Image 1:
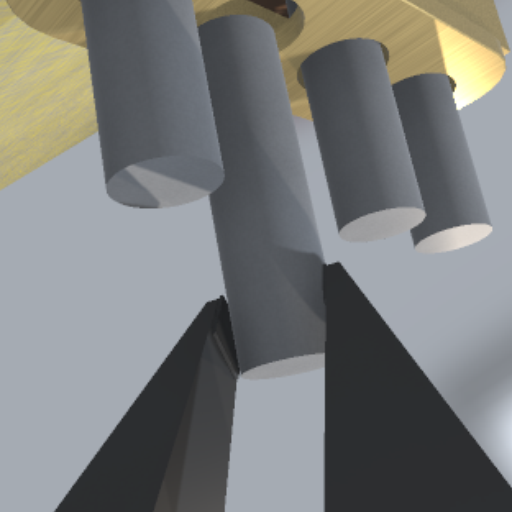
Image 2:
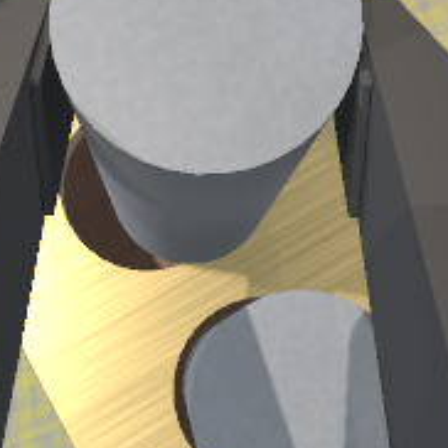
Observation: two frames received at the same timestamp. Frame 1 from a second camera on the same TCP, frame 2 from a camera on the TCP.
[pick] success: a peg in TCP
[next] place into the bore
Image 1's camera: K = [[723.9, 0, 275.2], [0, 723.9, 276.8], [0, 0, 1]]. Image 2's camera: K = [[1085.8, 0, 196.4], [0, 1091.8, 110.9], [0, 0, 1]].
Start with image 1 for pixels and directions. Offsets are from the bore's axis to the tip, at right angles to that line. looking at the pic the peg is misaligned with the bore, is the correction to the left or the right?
to the right
